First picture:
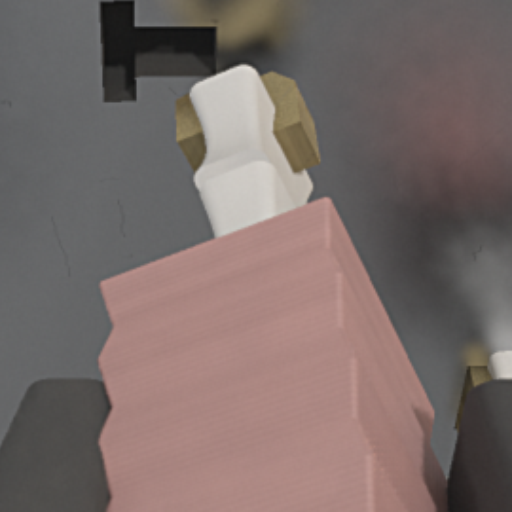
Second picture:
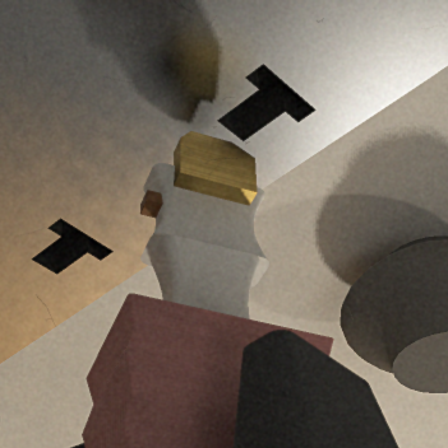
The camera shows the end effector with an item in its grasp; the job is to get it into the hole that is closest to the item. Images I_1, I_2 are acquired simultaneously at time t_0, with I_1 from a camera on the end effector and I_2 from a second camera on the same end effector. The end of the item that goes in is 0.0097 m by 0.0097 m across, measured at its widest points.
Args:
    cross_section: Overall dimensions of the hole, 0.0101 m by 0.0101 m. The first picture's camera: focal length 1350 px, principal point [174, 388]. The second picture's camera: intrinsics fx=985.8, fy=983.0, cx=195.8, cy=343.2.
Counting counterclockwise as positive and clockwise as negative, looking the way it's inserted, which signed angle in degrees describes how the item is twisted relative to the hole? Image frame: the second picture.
25°

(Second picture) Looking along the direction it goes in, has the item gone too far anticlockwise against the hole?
Yes

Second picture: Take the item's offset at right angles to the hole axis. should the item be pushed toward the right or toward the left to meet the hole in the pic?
toward the right

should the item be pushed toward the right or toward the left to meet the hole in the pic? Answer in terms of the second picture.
toward the right

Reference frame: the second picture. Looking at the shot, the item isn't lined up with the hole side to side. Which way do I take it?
Right

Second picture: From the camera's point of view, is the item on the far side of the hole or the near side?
The far side

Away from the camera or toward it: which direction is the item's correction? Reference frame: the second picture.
Toward the camera.

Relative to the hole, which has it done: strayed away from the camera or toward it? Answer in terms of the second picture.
away
